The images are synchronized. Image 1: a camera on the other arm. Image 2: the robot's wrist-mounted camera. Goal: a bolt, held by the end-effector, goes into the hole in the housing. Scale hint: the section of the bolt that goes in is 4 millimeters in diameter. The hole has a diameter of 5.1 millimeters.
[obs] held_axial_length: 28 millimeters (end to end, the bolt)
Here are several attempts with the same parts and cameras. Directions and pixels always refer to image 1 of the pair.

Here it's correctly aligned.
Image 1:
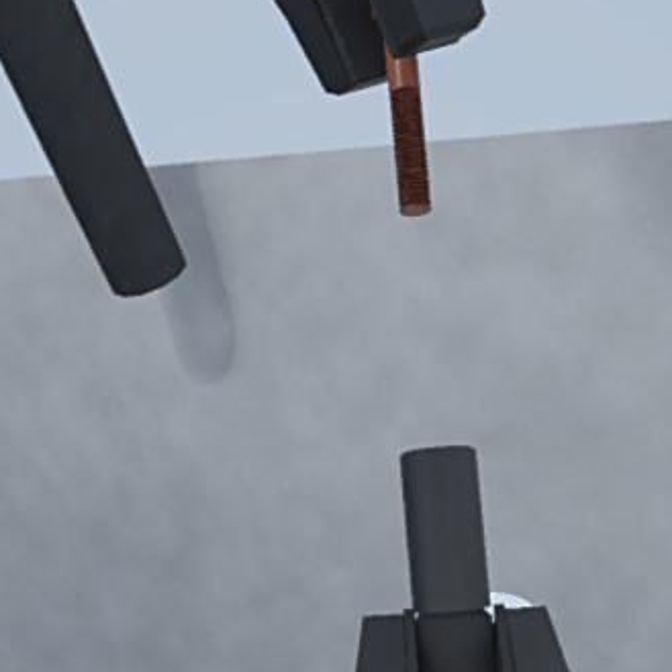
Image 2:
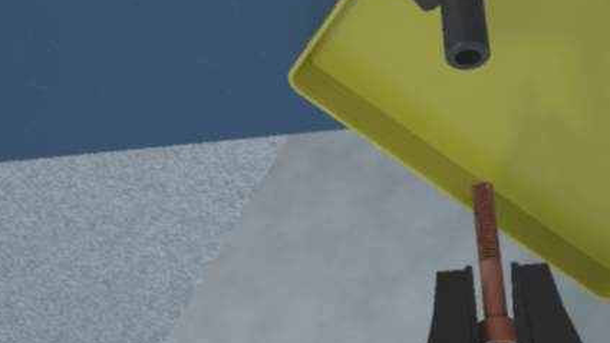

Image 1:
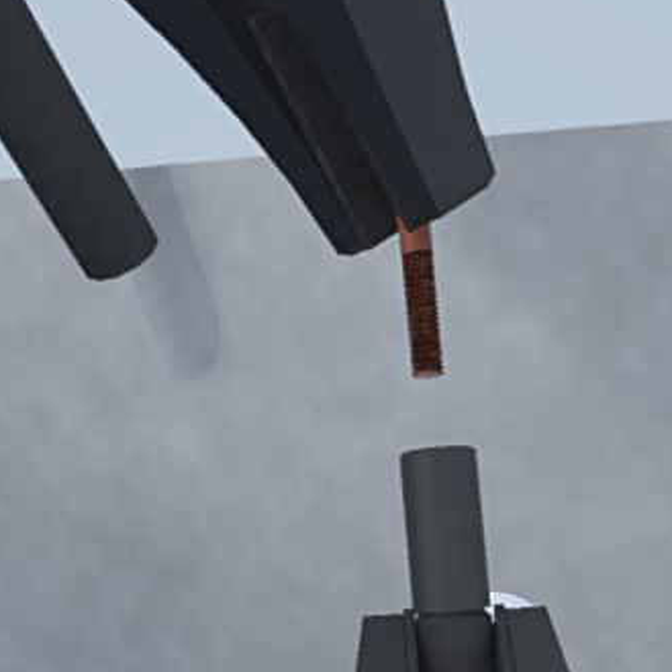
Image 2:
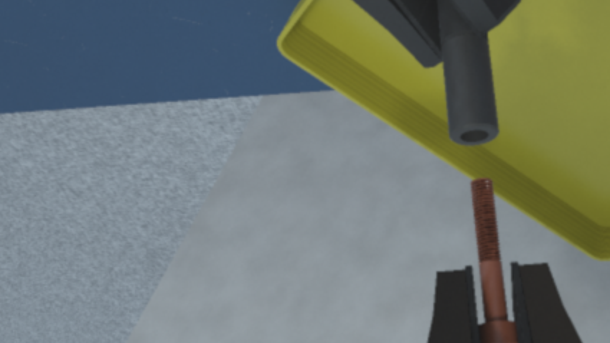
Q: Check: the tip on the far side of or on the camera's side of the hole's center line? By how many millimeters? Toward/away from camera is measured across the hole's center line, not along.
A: 0 mm

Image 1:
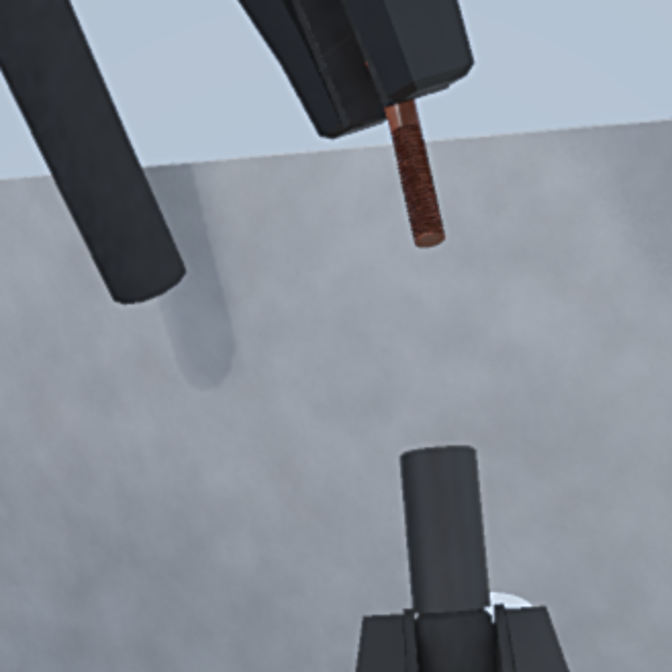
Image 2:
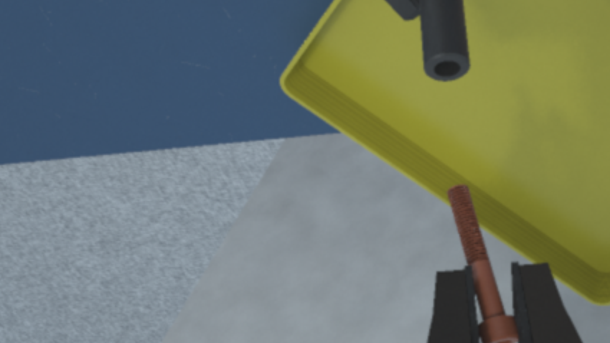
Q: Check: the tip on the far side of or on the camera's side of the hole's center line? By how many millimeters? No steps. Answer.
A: 1 mm to the far side

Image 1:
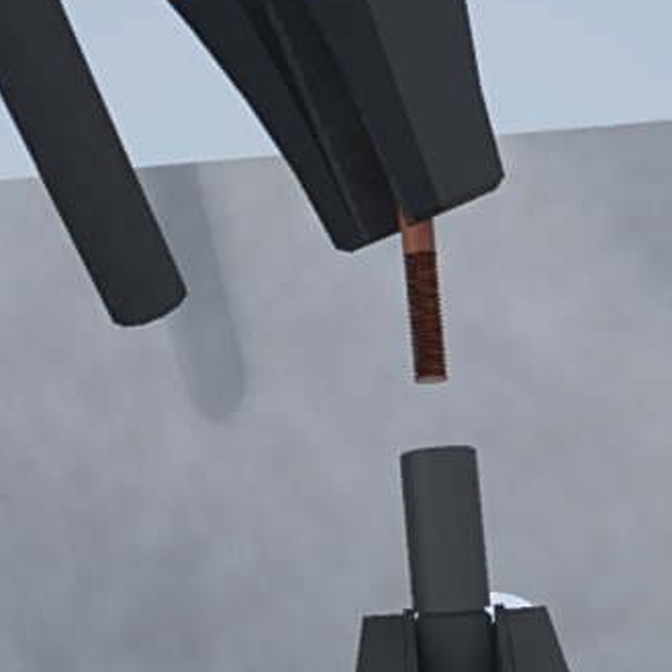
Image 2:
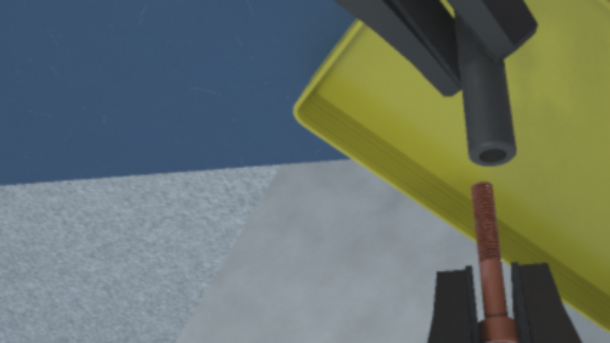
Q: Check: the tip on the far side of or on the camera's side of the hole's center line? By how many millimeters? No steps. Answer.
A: 4 mm to the camera's side
